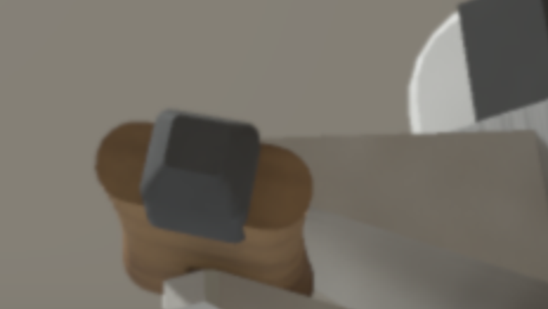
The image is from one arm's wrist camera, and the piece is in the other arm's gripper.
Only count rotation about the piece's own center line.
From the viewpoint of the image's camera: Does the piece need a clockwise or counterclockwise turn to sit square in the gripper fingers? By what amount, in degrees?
counterclockwise, 13 degrees
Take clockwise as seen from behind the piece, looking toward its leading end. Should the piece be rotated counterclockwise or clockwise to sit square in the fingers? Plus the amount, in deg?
clockwise, 13 degrees
